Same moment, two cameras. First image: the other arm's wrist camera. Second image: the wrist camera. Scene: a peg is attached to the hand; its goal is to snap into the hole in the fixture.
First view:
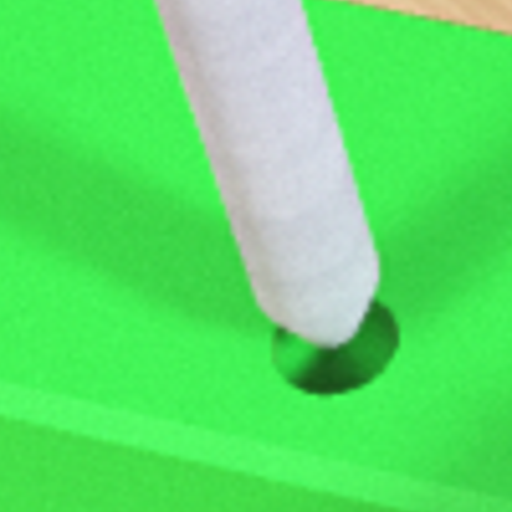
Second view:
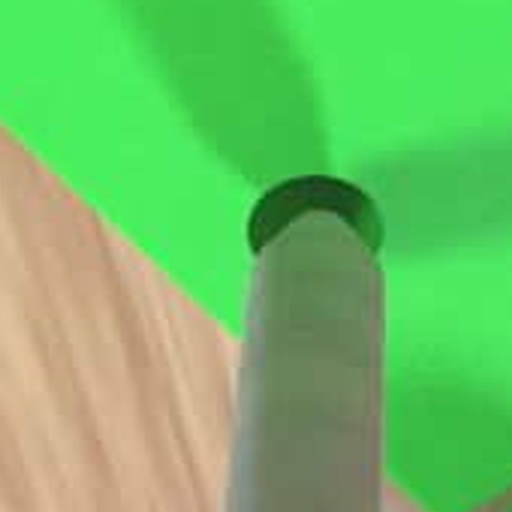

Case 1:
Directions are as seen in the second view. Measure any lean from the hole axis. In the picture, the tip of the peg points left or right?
right
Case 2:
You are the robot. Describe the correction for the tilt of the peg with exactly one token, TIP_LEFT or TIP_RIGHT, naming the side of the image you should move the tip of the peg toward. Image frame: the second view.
TIP_LEFT
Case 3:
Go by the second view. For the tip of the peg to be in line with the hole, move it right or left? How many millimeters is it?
left, 0.3 mm
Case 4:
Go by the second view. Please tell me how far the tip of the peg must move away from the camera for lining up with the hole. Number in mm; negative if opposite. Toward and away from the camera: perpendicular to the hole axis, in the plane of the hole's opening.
0.7
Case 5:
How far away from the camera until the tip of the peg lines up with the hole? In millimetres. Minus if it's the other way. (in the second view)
0.7
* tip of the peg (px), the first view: (331, 322)
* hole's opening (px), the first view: (335, 342)
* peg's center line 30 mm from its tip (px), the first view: (241, 40)
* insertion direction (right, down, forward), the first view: [0.05, 0.72, 0.70]
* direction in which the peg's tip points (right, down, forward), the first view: [0.09, 0.70, 0.71]
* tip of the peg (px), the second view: (319, 235)
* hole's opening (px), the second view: (315, 231)
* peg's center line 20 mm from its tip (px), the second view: (307, 445)
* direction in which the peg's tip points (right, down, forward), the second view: [-0.01, -0.50, 0.86]
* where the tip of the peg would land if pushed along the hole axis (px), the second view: (319, 223)
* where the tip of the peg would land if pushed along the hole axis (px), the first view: (334, 334)
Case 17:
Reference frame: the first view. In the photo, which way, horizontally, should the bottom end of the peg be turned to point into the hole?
Left
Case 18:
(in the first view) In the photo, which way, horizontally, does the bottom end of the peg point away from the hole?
Right
